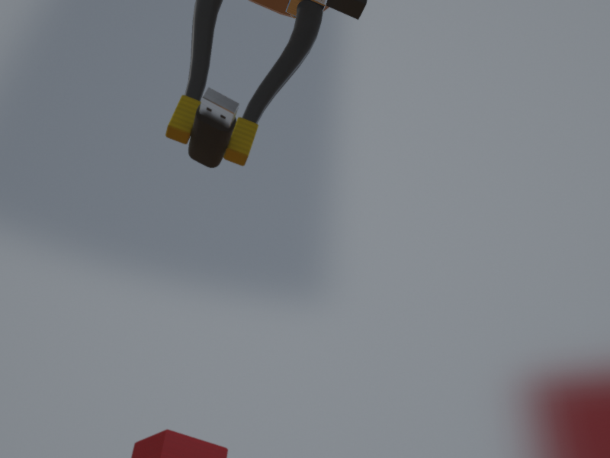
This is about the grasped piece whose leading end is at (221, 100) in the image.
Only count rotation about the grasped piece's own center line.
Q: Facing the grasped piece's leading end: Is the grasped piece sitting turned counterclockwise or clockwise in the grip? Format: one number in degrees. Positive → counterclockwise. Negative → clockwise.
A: -7

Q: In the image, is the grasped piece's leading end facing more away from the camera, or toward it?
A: toward

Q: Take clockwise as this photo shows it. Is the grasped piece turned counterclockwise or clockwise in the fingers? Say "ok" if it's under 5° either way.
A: clockwise

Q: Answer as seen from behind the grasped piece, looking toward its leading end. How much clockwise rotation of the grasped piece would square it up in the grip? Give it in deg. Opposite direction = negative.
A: +7
